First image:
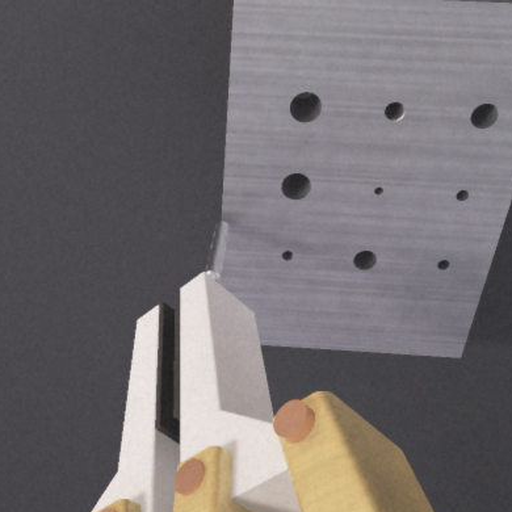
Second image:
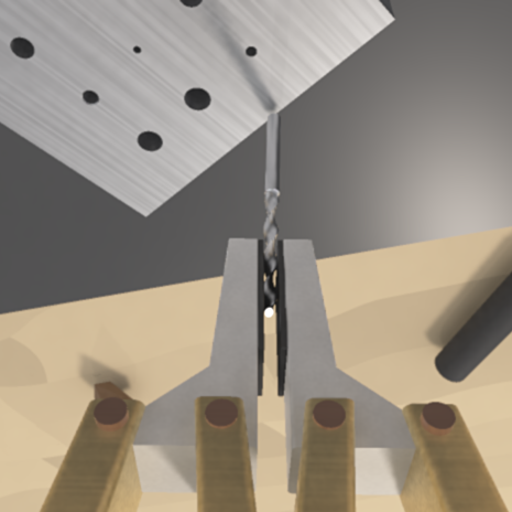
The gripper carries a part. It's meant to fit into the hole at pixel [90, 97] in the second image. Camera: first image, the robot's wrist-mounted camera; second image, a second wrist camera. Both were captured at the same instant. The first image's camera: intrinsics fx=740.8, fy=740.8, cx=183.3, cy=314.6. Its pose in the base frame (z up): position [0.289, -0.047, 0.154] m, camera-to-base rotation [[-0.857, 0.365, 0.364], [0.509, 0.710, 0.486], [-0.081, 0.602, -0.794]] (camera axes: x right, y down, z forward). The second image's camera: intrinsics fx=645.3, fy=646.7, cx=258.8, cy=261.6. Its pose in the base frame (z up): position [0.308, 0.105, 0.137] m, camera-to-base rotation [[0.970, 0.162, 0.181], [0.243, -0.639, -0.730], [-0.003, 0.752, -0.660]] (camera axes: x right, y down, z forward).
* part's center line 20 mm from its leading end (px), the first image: (213,271)
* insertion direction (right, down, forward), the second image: [0.00, -0.75, 0.66]
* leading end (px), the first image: (222,227)
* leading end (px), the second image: (274,117)
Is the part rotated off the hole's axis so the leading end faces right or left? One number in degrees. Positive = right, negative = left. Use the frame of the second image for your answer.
0
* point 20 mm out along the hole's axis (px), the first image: (411,157)
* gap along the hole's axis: 0.0016 m
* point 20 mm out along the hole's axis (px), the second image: (72,155)
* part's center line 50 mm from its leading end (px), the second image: (269,307)
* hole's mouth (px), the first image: (394,111)
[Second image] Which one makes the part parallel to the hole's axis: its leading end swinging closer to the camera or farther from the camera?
farther
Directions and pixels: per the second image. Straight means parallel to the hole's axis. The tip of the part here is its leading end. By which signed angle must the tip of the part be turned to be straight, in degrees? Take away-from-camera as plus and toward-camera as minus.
+6°
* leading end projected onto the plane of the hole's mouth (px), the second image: (274,113)
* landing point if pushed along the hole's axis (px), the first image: (222,223)
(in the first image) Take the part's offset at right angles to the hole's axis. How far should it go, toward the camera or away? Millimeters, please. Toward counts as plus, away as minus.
+19.4 mm
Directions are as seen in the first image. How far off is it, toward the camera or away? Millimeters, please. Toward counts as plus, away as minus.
-19.4 mm
